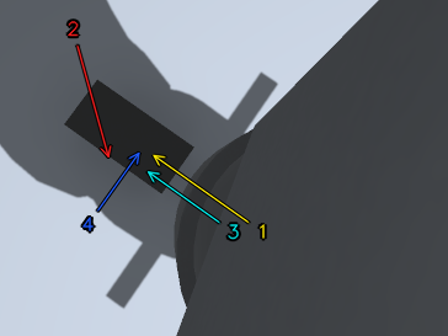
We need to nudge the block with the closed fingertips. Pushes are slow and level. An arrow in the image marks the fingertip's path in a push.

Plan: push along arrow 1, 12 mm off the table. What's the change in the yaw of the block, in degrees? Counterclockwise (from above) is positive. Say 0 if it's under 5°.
0
